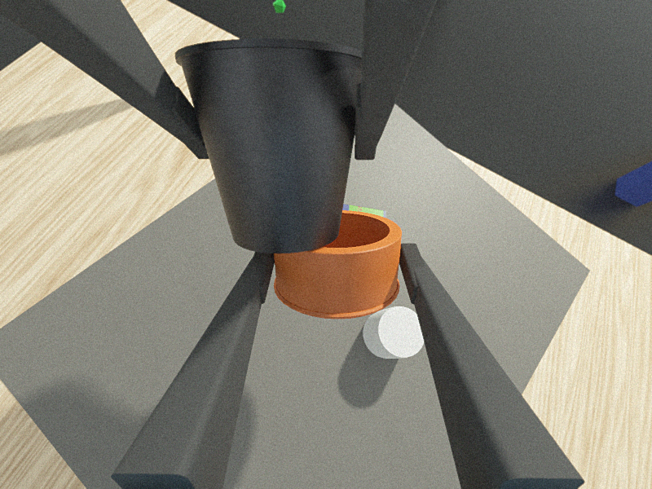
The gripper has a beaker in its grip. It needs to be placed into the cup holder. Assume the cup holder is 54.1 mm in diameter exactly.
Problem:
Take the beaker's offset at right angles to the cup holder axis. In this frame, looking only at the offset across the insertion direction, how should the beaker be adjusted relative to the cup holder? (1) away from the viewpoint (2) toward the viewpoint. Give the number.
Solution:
1

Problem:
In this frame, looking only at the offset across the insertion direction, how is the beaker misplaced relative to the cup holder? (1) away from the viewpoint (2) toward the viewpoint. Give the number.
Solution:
2

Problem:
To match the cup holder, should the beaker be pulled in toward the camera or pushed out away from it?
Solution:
Pushed out

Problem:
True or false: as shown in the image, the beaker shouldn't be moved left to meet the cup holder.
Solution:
True

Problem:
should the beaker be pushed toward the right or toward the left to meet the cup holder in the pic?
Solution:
toward the right

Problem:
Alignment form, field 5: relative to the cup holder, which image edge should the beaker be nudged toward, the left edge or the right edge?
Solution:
Right edge
